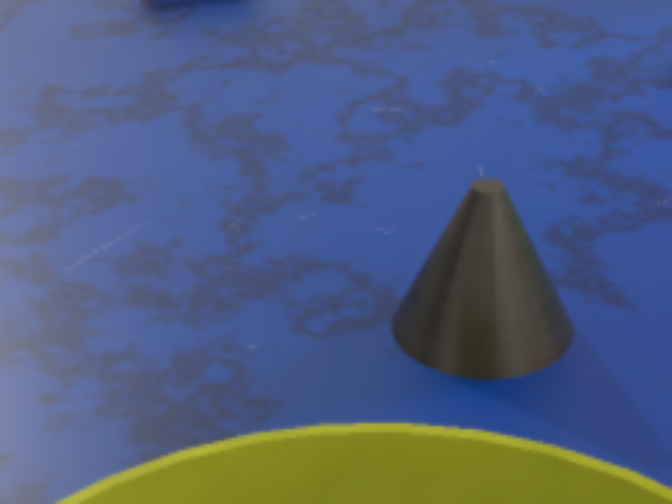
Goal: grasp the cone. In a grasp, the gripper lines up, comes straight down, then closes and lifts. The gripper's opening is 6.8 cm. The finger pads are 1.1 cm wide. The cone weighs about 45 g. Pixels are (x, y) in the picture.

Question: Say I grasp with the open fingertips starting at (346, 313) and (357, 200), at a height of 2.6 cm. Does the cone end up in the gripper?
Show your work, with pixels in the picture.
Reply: Way in: clear.
Between the pads: nothing. They close 1.9 cm to the side of it.
Answer: No
